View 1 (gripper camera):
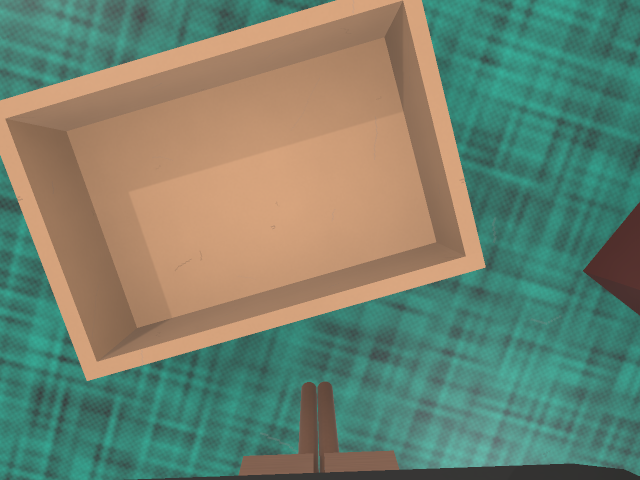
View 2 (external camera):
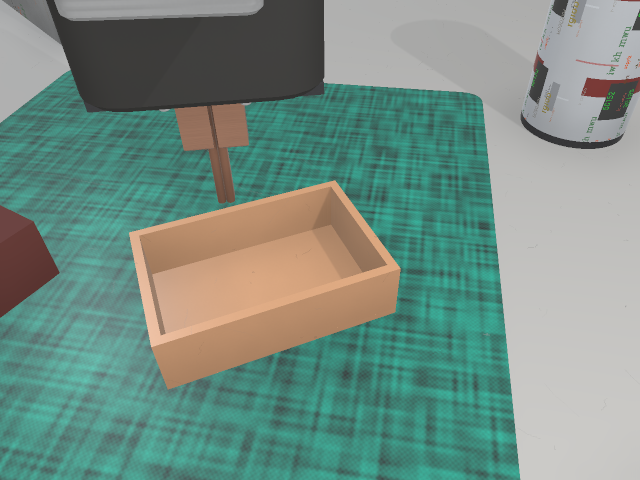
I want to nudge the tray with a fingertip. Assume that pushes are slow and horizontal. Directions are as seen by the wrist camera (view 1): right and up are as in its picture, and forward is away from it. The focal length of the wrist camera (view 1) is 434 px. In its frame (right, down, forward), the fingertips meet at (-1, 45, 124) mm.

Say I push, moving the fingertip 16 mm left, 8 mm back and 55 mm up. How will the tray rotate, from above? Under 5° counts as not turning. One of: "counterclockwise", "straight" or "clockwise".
straight

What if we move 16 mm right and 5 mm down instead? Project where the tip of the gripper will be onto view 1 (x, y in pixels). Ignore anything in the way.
(371, 413)

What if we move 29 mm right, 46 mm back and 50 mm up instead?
(477, 209)
